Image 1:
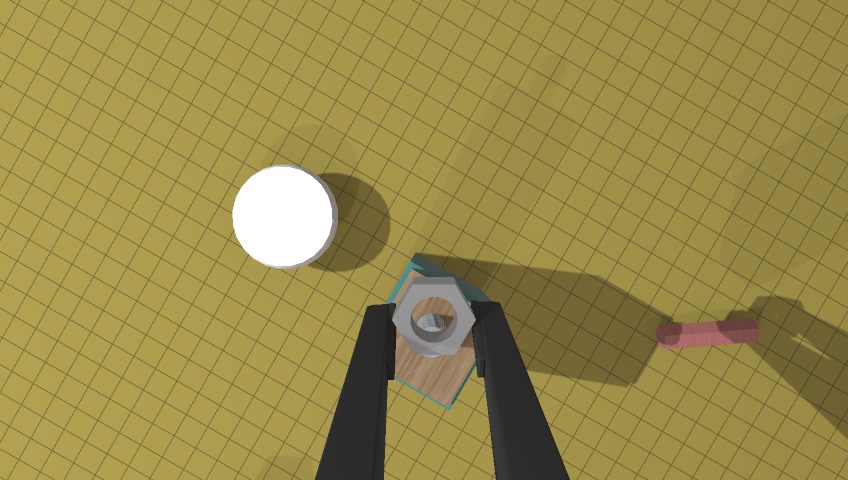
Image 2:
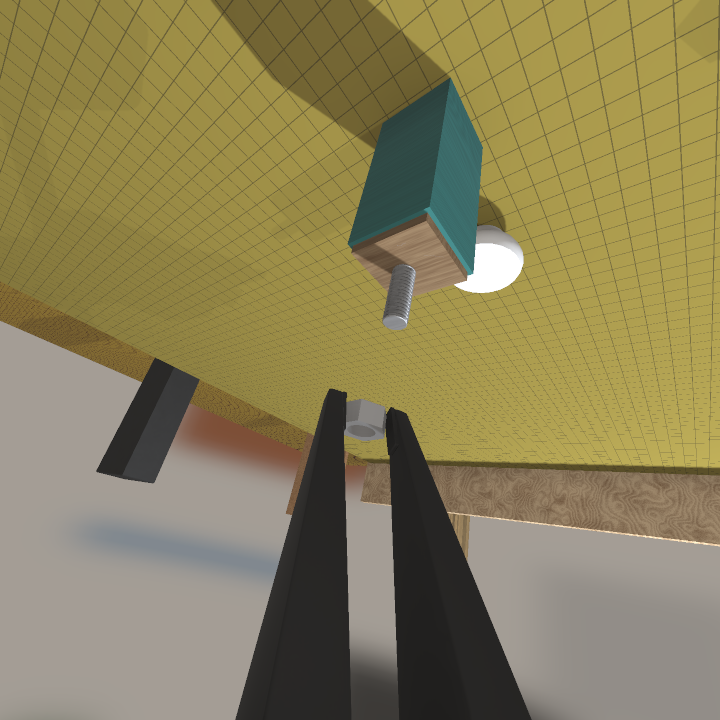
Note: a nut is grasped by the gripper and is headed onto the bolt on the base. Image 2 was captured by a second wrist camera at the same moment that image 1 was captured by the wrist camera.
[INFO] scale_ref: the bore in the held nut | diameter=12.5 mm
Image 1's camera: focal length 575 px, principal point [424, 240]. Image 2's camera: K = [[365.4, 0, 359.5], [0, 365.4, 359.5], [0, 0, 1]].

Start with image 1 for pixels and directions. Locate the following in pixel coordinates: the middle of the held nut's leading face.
[433, 310]
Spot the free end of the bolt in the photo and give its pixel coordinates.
[431, 342]
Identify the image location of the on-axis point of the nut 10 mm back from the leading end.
[433, 319]
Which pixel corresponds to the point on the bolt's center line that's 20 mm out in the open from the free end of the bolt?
[432, 354]
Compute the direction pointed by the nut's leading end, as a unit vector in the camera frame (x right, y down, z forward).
[0.00, -0.13, 0.99]
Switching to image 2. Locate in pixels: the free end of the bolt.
[394, 323]
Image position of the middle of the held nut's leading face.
[364, 410]
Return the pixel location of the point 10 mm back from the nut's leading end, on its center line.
[361, 430]
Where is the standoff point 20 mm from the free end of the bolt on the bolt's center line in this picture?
[387, 361]
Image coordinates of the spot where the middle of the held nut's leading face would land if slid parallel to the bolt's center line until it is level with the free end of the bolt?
[379, 338]
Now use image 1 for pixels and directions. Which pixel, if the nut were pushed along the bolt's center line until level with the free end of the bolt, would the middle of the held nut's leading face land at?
[432, 295]
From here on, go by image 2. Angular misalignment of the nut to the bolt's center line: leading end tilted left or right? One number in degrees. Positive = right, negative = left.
-2
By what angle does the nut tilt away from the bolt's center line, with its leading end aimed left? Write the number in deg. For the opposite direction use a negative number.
2
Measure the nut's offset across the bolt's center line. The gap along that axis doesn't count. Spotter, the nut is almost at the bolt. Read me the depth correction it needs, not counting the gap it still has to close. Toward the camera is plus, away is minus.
+15.5 mm
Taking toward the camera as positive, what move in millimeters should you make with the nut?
15.5 mm
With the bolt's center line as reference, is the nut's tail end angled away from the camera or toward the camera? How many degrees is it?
6° toward
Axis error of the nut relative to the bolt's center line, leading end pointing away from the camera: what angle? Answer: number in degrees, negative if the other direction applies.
6
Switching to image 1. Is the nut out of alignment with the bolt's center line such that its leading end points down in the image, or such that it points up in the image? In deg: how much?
7° up
